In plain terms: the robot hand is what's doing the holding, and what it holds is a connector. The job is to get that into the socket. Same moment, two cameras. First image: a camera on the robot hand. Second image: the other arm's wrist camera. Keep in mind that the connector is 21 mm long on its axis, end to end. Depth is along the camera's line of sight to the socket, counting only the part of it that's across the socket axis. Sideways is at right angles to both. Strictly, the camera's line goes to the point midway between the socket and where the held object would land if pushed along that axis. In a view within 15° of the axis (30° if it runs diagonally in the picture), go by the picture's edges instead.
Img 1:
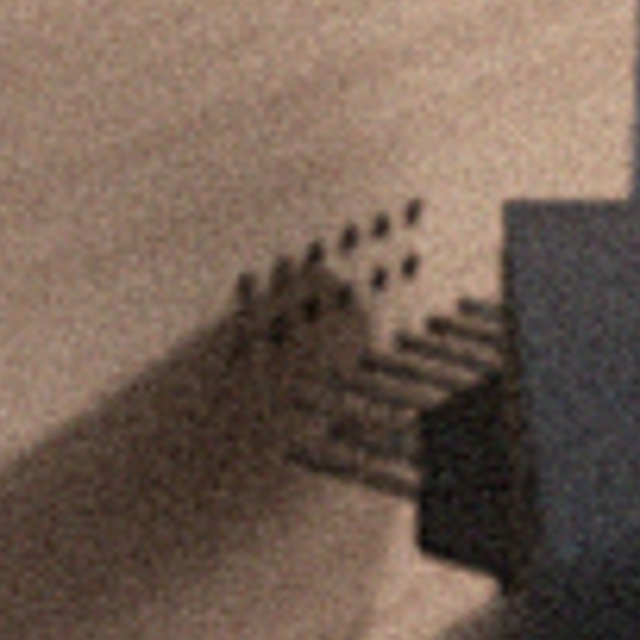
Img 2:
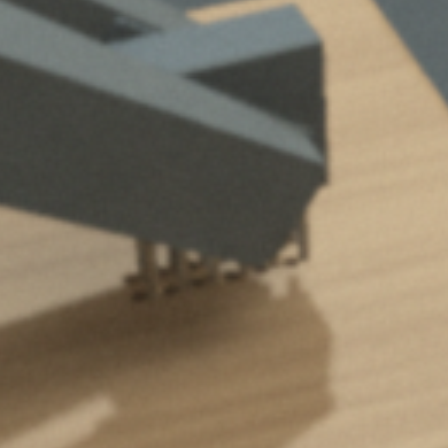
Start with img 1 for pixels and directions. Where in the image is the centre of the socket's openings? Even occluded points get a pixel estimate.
(332, 278)
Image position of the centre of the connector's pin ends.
(380, 377)
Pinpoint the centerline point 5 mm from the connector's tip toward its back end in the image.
(474, 403)
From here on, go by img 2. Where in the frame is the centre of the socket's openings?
(210, 269)
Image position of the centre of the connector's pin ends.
(224, 268)
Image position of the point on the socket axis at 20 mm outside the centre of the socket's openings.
(195, 58)
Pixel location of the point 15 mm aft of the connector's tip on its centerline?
(213, 107)
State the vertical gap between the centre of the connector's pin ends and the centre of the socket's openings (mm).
3
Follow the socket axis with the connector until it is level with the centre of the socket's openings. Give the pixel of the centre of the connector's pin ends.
(226, 296)
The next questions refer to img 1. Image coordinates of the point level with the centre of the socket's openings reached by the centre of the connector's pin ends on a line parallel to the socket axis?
(330, 362)
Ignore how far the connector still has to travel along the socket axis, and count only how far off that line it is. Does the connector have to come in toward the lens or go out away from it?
in
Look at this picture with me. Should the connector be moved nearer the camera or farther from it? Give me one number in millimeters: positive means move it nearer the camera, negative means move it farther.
+2 mm
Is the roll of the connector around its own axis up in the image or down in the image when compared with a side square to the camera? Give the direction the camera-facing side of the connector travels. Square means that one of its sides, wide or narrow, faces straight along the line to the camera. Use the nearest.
down
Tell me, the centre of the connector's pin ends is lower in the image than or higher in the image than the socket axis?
lower
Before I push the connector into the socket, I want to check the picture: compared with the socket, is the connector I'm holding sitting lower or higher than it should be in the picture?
lower
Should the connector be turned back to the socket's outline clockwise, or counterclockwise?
clockwise
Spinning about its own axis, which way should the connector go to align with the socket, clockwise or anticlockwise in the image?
It should go clockwise.
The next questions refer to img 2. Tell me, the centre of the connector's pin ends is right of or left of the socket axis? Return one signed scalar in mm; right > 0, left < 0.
+1
